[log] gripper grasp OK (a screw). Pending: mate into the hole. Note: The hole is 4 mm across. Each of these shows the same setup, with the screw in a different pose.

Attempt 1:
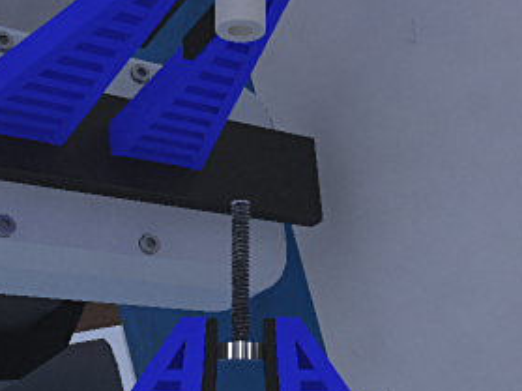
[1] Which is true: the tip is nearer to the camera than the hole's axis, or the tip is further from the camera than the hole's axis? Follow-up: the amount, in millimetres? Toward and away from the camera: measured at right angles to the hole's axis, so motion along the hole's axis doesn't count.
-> 0.0 mm
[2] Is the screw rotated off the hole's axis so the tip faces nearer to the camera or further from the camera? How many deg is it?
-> 0°
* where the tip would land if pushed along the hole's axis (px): [240, 30]
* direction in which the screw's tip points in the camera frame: [0.00, -0.99, 0.14]

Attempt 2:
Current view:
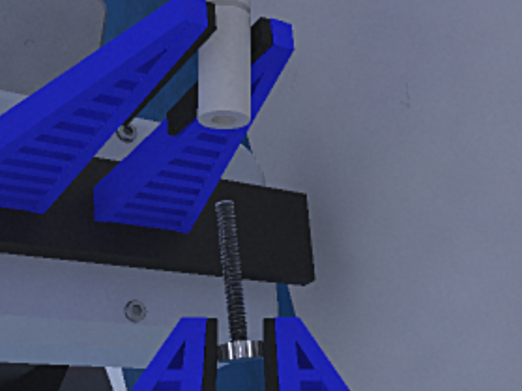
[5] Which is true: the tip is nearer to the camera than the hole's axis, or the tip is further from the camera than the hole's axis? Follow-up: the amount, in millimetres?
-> further, 4.2 mm
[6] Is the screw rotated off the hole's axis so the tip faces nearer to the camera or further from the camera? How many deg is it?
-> further, 1°
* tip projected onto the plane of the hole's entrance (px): [224, 129]
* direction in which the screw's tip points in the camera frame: [-0.11, -0.98, 0.14]

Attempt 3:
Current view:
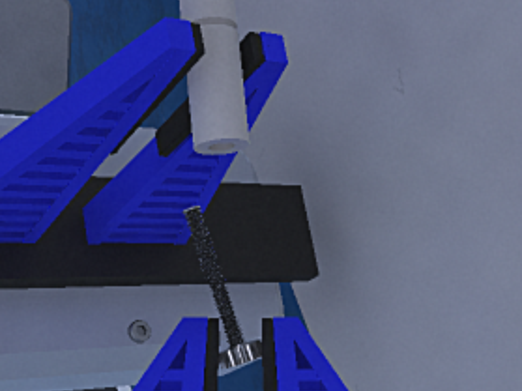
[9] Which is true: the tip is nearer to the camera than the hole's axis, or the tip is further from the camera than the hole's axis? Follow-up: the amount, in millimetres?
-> further, 8.1 mm
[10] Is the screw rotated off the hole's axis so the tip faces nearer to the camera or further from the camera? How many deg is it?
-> nearer, 6°
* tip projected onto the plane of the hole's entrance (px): [187, 164]
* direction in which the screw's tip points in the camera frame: [-0.32, -0.95, -0.03]

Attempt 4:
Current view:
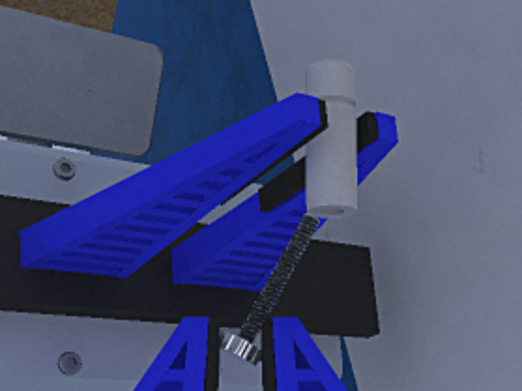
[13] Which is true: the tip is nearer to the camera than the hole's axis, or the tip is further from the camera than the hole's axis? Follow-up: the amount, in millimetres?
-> nearer, 2.2 mm
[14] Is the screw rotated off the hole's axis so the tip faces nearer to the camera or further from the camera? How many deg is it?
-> further, 3°
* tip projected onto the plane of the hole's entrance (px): [312, 208]
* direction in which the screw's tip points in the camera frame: [0.48, -0.87, 0.12]

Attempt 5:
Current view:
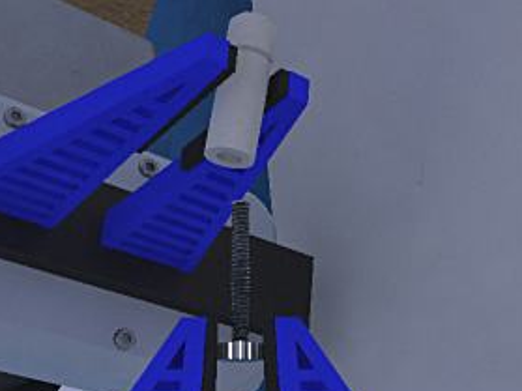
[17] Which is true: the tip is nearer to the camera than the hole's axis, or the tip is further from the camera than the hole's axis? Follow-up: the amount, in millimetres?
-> nearer, 0.6 mm
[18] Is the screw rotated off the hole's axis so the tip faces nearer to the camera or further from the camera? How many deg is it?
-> nearer, 4°
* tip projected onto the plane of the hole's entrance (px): [248, 160]
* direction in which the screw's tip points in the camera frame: [0.00, -0.99, 0.14]

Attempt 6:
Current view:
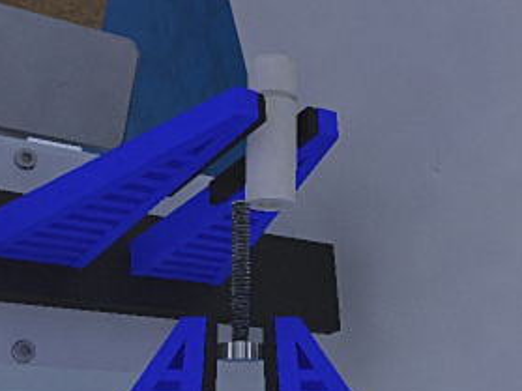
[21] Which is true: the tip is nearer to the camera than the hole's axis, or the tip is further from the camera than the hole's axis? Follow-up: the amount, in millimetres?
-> nearer, 3.3 mm
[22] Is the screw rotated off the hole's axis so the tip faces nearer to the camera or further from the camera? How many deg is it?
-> 0°
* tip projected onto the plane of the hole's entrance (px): [240, 198]
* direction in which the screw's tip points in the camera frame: [0.00, -0.99, 0.14]

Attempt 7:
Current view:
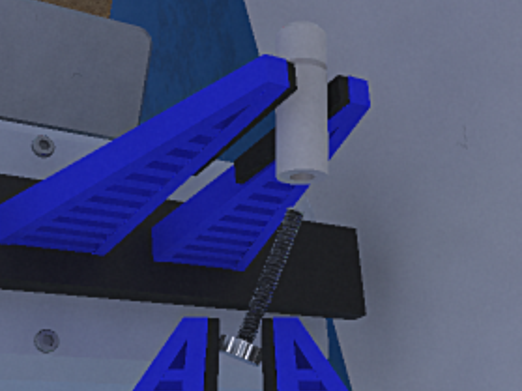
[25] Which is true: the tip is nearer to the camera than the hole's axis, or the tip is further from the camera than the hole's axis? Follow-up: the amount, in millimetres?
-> further, 1.4 mm
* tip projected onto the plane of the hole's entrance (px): [295, 179]
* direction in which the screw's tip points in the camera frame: [0.37, -0.92, 0.13]

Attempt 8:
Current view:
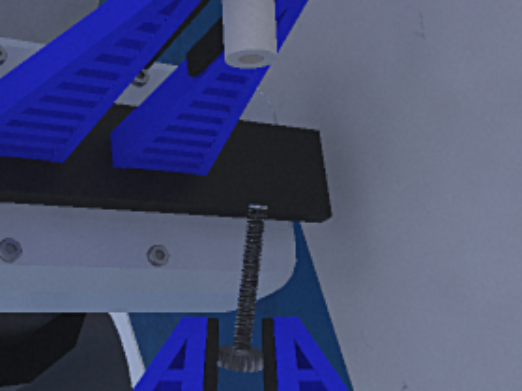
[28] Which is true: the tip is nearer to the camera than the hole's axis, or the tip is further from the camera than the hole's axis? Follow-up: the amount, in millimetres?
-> nearer, 2.0 mm
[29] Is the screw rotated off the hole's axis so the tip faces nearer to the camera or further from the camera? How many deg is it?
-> nearer, 15°
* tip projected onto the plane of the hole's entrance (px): [250, 54]
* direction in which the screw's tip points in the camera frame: [0.11, -0.98, -0.18]
